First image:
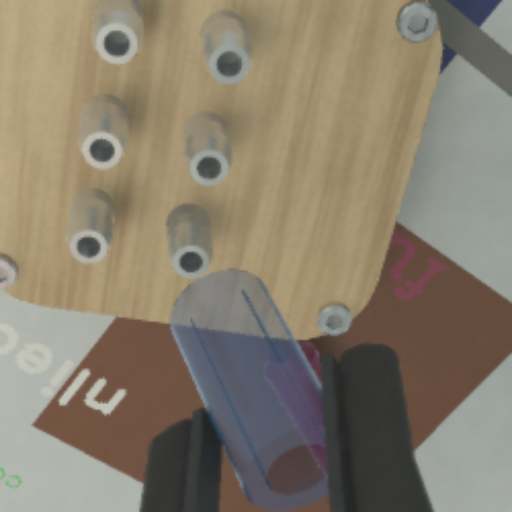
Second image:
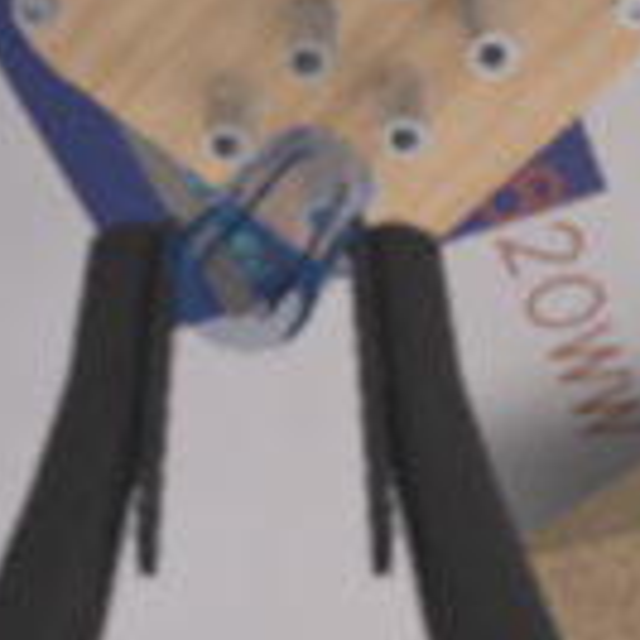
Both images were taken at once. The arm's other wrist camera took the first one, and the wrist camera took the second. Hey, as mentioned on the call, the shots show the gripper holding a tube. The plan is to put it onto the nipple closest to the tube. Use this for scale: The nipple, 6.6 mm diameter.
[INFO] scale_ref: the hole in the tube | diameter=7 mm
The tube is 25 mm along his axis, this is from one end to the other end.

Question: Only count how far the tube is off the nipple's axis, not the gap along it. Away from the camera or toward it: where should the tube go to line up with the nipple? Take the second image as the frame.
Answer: Away from it
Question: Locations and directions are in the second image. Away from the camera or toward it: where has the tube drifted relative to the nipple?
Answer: Toward it
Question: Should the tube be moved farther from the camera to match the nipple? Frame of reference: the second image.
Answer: Yes
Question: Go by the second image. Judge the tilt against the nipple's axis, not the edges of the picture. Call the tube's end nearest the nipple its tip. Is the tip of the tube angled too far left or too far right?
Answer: Too far right
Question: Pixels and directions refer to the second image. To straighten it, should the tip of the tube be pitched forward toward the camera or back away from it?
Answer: The tip should be pitched forward toward the camera.
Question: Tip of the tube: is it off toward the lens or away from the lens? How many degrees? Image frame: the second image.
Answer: Away from the lens, 15°
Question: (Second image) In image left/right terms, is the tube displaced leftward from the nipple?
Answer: No
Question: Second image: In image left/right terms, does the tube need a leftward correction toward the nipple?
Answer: Yes
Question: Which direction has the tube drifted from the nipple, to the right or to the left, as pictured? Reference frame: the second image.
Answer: It has drifted to the right.
